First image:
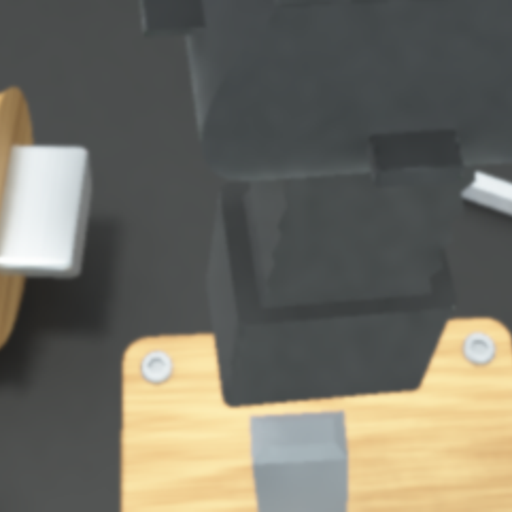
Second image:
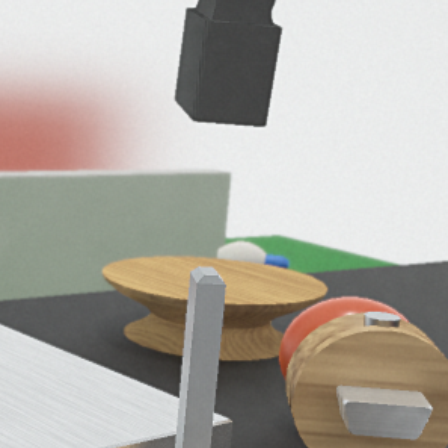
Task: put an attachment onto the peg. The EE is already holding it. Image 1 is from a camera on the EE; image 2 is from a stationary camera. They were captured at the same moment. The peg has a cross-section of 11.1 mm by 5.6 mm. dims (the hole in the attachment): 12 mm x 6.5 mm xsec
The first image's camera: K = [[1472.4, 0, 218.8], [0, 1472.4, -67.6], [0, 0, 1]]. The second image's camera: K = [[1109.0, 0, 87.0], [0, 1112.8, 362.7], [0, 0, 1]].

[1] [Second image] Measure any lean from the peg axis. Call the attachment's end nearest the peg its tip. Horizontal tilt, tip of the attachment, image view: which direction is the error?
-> Left
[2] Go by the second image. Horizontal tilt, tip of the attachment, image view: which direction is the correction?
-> Right
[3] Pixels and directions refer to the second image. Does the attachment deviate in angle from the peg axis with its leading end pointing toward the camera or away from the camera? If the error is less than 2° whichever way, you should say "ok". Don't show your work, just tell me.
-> away
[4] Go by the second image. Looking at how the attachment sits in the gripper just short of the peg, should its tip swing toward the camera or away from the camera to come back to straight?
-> Its tip should swing 8° toward the camera.
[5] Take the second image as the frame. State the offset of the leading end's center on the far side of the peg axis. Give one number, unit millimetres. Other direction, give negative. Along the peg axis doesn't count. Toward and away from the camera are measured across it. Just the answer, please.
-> -2.0
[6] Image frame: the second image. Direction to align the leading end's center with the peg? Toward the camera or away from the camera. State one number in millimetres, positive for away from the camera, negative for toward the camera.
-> 2.0
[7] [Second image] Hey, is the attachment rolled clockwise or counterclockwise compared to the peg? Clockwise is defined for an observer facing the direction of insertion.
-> counterclockwise
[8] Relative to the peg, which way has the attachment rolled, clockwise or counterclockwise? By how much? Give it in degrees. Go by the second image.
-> counterclockwise, 5°
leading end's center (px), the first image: (311, 332)
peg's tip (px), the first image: (298, 432)
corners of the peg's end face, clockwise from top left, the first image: (261, 422), (333, 418), (335, 443), (262, 447)
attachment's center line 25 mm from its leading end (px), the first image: (347, 200)
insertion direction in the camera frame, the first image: [0.06, 0.62, 0.78]
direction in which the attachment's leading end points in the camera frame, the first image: [-0.07, 0.65, 0.75]
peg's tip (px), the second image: (208, 271)
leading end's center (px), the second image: (218, 113)
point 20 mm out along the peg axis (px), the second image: (217, 168)
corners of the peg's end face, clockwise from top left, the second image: (198, 266), (212, 267), (218, 275), (203, 274)
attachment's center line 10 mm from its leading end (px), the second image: (226, 59)
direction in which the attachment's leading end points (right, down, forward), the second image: [-0.10, 0.91, 0.40]
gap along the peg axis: 30.2 mm
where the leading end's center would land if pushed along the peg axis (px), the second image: (204, 272)
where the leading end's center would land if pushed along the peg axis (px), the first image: (315, 441)
